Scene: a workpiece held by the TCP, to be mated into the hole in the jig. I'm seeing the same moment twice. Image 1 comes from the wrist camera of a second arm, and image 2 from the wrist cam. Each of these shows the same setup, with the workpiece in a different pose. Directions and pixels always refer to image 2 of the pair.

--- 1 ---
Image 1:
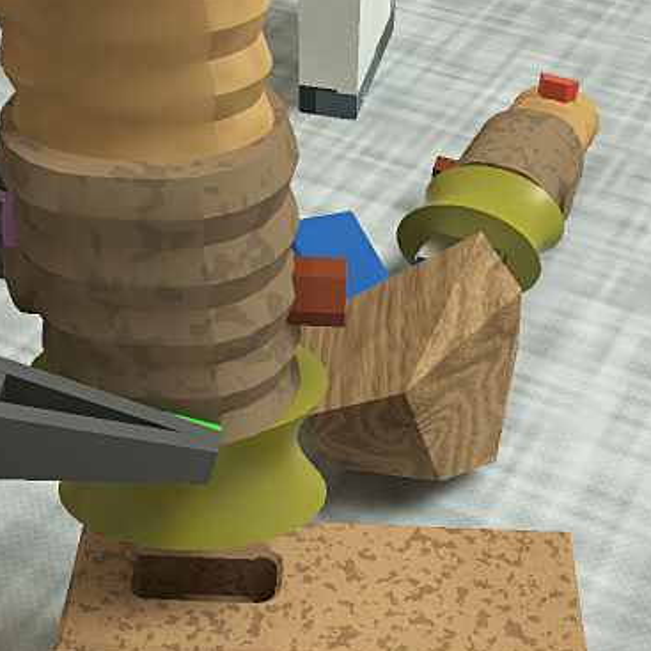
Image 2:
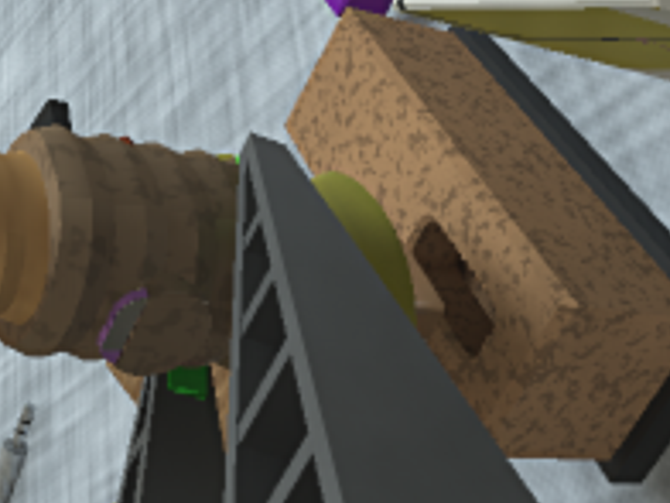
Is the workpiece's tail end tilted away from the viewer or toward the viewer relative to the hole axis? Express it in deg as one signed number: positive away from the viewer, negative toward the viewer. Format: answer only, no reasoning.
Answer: 0
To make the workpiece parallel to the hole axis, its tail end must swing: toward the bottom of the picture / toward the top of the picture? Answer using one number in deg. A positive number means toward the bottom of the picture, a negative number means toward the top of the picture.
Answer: 0
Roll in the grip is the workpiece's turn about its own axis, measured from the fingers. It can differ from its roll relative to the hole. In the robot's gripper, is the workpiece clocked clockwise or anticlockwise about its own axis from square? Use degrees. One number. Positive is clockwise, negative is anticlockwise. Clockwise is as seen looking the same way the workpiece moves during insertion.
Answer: 0
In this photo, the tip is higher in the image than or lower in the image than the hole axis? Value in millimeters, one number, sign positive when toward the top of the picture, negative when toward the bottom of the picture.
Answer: 0
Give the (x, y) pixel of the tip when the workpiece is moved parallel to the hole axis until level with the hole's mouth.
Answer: (446, 284)

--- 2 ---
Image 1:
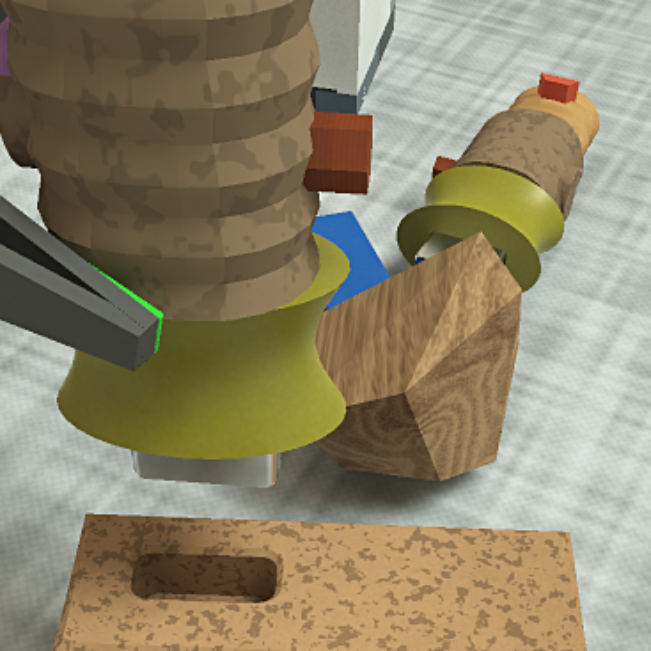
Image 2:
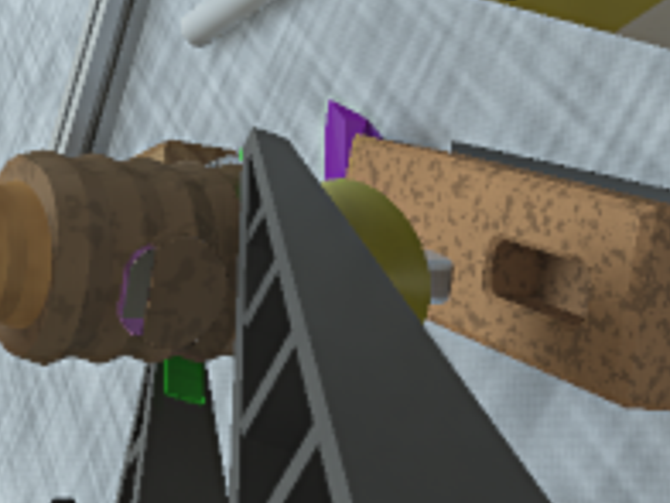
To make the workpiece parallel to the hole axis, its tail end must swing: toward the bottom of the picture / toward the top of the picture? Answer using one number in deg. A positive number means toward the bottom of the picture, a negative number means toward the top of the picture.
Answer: -4
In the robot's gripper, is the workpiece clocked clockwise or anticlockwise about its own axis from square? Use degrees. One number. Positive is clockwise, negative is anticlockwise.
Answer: -25
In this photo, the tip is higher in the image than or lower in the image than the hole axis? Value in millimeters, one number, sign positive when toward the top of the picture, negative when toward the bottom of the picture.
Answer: 0
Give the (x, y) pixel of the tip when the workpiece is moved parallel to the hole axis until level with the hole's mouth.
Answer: (522, 278)
